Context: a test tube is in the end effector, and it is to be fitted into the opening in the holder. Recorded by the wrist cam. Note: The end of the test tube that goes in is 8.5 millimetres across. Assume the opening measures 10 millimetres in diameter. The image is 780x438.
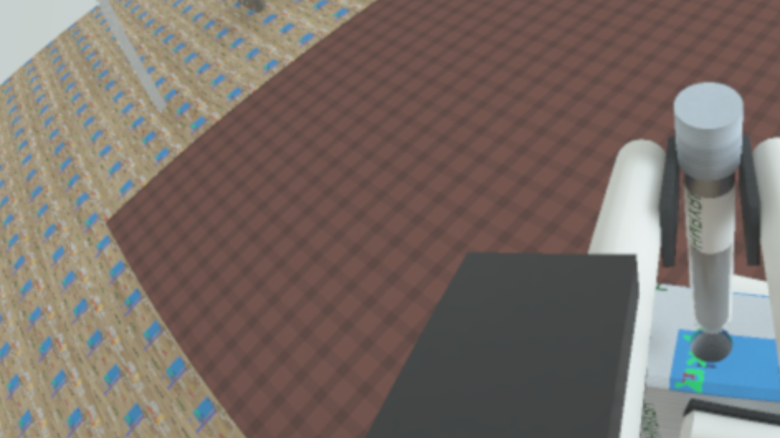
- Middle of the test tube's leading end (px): (712, 318)
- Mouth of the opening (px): (711, 343)
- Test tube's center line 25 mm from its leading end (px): (710, 252)
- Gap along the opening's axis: 12 mm
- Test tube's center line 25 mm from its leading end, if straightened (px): (710, 252)
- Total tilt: 0°
